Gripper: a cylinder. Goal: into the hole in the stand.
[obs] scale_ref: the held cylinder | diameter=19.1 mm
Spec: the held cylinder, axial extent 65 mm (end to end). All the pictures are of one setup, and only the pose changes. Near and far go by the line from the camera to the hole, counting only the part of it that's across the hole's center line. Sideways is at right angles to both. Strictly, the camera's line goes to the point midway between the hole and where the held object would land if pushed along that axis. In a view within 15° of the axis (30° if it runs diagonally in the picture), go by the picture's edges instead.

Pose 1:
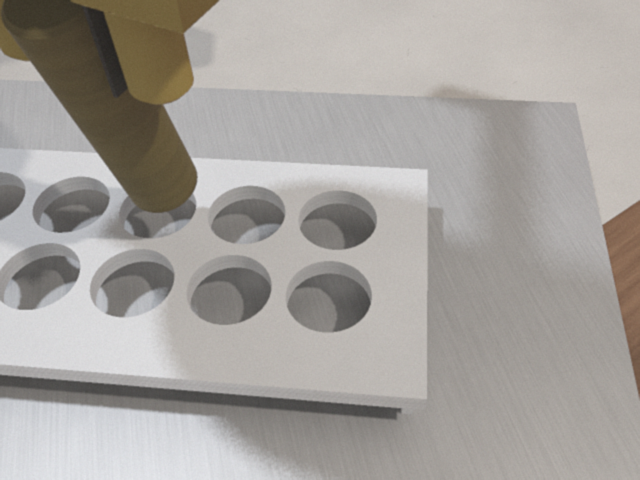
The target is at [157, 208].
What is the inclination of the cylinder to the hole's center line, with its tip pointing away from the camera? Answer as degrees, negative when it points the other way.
9.6

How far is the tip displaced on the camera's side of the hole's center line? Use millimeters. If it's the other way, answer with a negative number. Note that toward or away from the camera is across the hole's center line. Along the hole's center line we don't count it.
8.8

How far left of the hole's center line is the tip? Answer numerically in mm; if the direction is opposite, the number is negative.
-3.8

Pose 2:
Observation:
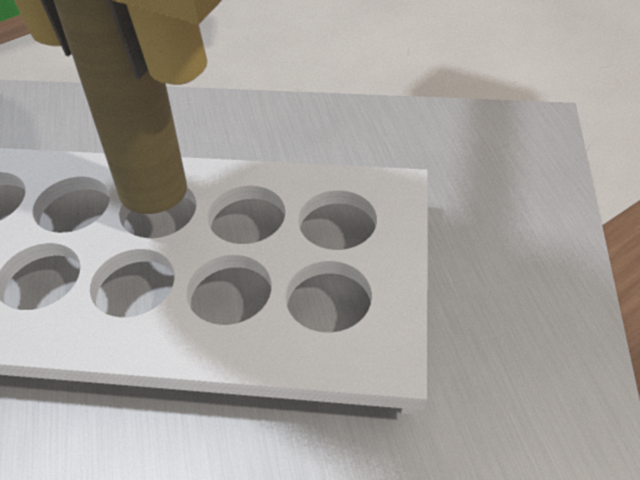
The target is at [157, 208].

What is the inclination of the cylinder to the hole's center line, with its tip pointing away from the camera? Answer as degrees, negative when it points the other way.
-0.4

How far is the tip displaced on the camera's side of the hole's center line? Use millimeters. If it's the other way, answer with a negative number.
3.1

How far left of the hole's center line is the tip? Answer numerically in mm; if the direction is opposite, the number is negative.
-0.4

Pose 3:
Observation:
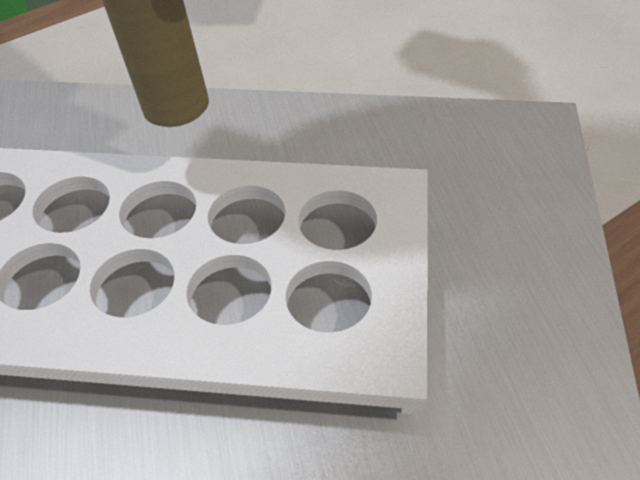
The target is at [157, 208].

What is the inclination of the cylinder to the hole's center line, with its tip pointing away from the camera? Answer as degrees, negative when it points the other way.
-3.0

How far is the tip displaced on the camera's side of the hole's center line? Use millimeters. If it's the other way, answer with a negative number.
-13.6

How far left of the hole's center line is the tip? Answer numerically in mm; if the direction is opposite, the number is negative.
-13.2

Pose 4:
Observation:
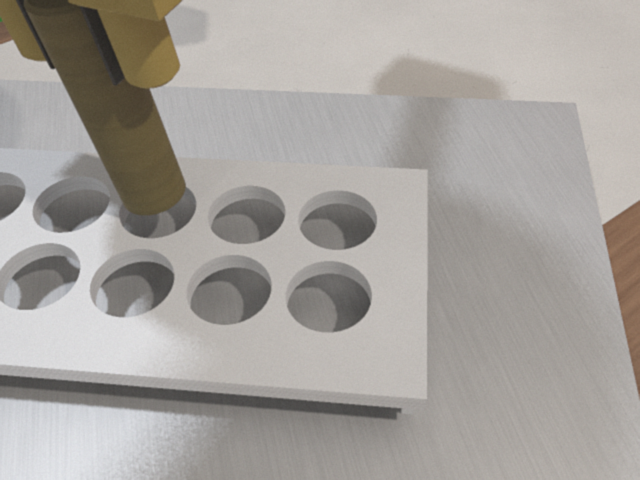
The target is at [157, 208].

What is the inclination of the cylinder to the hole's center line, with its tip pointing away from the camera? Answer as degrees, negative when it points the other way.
-2.9

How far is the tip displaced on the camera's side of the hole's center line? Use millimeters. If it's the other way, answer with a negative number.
-2.5

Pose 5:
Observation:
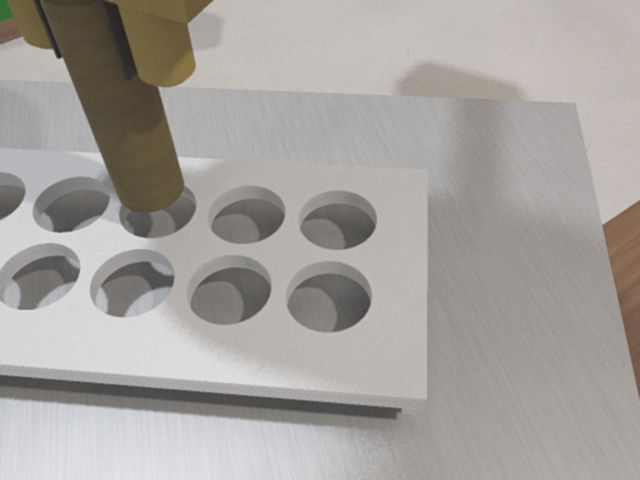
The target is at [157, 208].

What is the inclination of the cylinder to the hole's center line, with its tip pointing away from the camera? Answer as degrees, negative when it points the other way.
0.0

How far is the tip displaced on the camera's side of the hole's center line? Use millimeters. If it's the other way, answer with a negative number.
0.0

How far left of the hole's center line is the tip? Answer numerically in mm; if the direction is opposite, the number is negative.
0.0

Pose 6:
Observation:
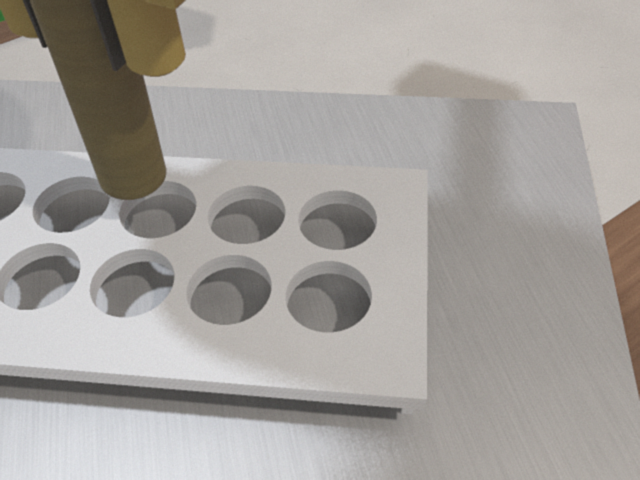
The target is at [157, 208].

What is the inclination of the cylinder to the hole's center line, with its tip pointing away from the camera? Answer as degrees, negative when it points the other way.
4.0

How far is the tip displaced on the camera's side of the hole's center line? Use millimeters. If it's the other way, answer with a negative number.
-4.0

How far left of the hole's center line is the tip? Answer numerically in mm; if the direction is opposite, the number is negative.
3.6
